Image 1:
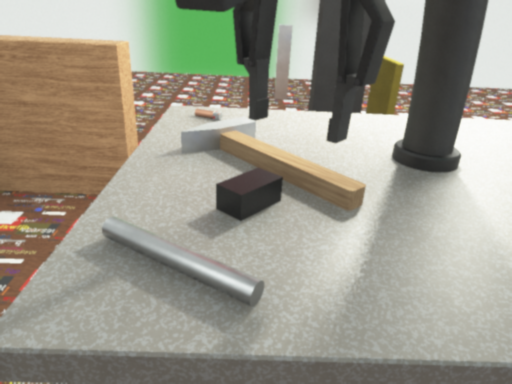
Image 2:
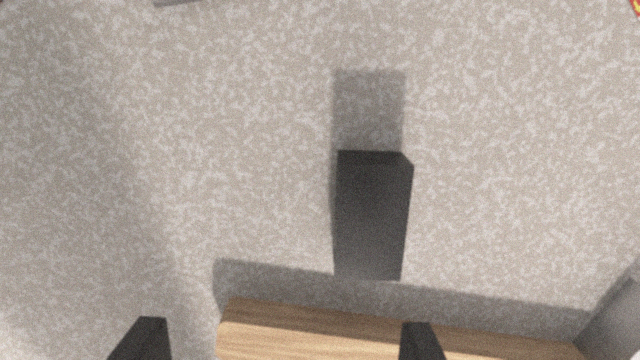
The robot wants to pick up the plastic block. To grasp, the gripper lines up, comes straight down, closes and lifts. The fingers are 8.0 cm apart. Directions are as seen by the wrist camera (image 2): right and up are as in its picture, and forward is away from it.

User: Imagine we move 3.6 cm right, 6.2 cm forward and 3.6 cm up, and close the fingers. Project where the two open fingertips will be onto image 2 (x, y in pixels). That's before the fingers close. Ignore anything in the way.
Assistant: (288, 217) and (440, 221)

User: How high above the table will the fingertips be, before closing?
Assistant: 1.9 cm

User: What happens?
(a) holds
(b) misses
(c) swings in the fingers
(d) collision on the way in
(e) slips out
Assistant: a
